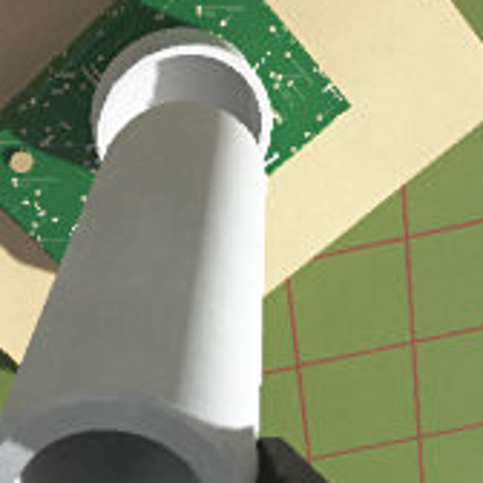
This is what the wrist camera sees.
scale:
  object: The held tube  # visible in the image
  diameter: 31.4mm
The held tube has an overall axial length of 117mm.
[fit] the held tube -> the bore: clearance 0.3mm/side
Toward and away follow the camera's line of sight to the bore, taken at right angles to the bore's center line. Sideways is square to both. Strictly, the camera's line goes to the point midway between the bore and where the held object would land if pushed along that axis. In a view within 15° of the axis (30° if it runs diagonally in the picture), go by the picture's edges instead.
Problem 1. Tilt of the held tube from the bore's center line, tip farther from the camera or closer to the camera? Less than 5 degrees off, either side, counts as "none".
farther
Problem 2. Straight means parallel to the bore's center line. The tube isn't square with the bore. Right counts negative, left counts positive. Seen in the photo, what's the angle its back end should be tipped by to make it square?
-10°
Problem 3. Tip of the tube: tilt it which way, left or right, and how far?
10° to the left
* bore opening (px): (183, 133)
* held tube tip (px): (181, 183)
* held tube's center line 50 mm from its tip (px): (160, 284)
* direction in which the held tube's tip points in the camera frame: [0.20, -0.50, 0.84]
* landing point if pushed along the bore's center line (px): (166, 145)
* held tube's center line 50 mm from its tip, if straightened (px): (226, 295)
